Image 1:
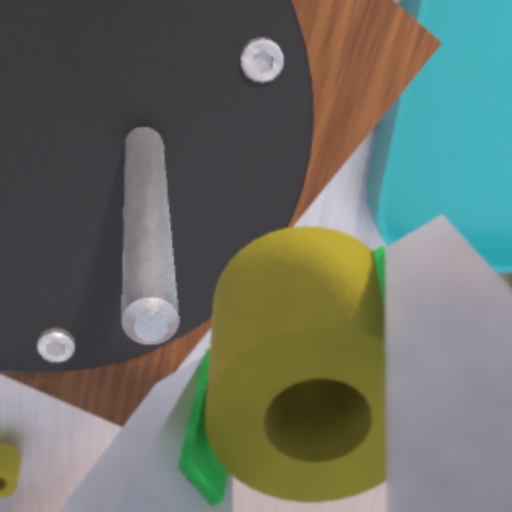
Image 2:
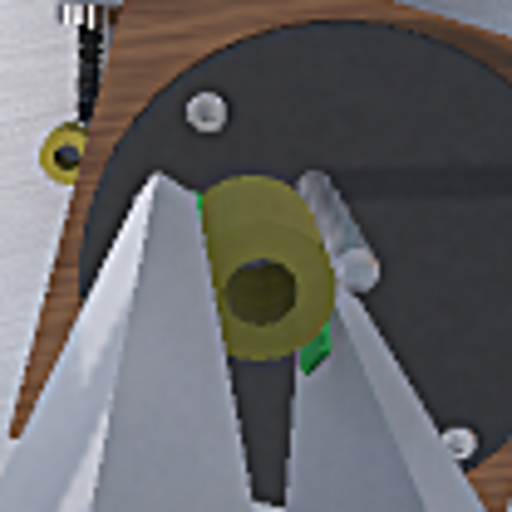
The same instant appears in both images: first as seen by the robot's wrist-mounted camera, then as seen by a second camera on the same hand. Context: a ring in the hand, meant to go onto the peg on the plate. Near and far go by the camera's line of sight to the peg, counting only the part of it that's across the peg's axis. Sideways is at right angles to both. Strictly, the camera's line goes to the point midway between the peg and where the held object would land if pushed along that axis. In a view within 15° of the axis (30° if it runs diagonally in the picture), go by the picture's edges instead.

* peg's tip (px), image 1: (150, 328)
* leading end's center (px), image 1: (304, 307)
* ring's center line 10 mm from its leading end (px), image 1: (312, 374)
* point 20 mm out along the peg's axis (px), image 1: (155, 452)
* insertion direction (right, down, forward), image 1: [-0.17, -0.55, 0.82]
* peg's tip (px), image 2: (357, 273)
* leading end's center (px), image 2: (249, 238)
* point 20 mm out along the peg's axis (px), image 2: (382, 322)
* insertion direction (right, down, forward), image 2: [-0.04, -0.28, 0.96]
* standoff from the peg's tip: 15 mm
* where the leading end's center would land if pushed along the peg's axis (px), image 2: (243, 209)
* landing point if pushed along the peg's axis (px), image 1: (278, 228)
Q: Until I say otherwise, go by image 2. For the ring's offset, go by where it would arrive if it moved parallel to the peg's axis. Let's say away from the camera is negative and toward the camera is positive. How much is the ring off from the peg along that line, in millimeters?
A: +14 mm
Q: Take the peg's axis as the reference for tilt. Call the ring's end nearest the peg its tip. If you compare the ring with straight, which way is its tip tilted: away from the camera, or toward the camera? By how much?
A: Toward the camera, 7 degrees
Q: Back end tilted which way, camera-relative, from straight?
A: Away from the camera.
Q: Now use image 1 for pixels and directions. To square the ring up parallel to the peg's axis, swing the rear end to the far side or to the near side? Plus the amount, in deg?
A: 2° to the far side
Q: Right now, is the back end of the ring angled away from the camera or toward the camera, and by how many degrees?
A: Toward the camera, 2 degrees
